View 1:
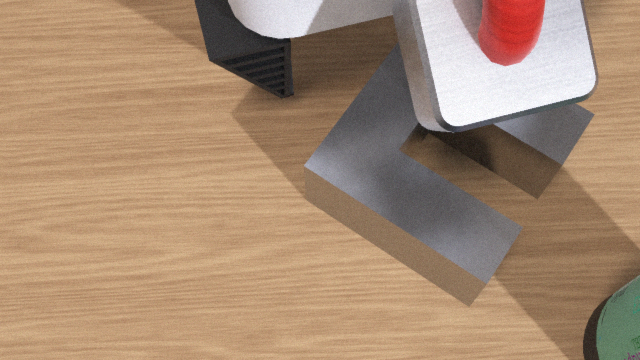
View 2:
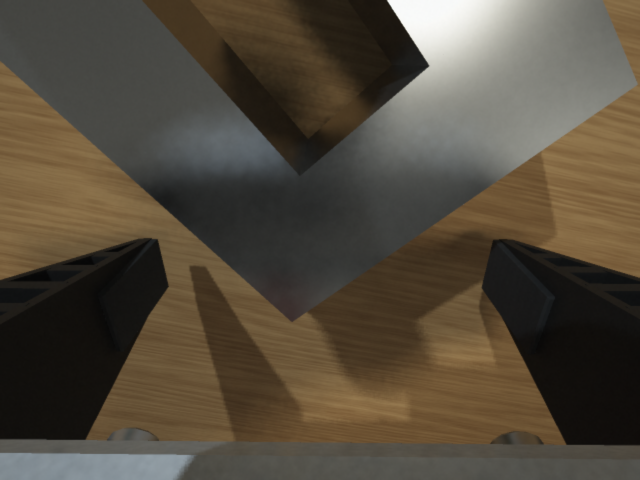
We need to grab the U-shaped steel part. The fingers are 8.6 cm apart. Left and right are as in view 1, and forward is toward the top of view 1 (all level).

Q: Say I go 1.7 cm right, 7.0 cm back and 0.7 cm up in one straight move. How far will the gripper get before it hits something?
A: About 3.1 cm
